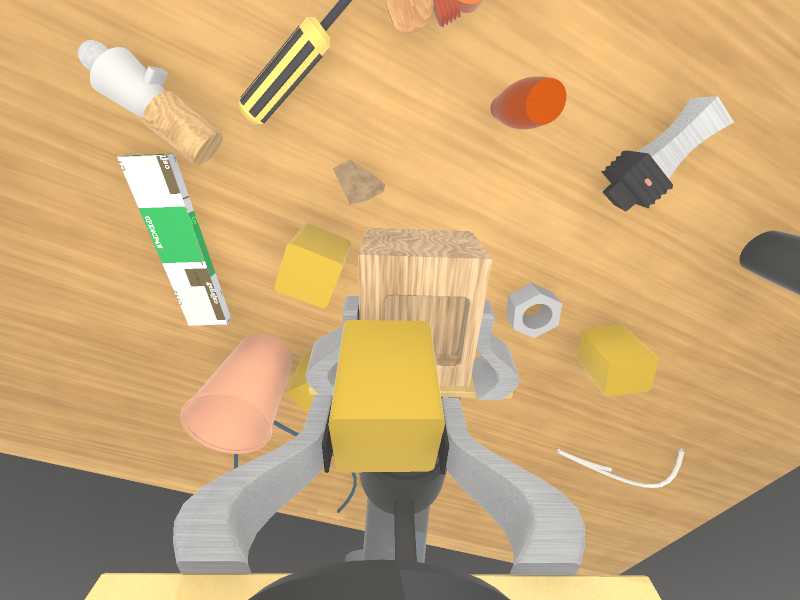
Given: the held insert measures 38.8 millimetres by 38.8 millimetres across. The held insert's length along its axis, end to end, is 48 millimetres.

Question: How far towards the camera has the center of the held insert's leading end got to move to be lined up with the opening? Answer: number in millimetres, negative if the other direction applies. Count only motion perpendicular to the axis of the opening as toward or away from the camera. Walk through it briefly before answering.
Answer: Leading end at [386, 350], opening at [424, 333]
Gap along the axis ≈ 4.3 mm
Pushed straight in, it lands at [386, 345]
Its miss has a component of 9.4 px further from the camera
Scale that way ≈ 1.71 px/mm
Offset = 9.4 / 1.71 = 5.5 mm
=> 5.5
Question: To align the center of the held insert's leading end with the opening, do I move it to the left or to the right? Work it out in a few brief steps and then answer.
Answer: Leading end at [386, 350], opening at [424, 333]
Gap along the axis ≈ 4.3 mm
Pushed straight in, it lands at [386, 345]
Its miss has a component of 38.3 px to the left
Scale that way ≈ 2.06 px/mm
Offset = 38.3 / 2.06 = 18.6 mm
=> Right
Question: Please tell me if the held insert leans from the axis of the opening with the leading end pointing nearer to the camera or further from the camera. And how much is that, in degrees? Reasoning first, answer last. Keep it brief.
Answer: Leading end at [386, 350]
30 mm back along its center line: [386, 405]
If it were straight, that would be at [384, 395]
The difference has a component of 10.9 px further from the camera
At about 1.85 px/mm, that's 10.9 / 1.85 = 5.9 mm
Its back end leans asin(5.9 / 30) = 11° that way, so its leading end points nearer to the camera
=> Nearer, 11 degrees
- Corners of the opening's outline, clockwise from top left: [384, 296], [471, 298], [460, 367], [382, 365]
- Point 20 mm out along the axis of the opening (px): [428, 359]
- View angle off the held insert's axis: 48 degrees
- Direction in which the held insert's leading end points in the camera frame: [-0.03, -0.63, 0.78]
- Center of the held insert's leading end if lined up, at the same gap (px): [425, 339]
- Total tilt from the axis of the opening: 11 degrees
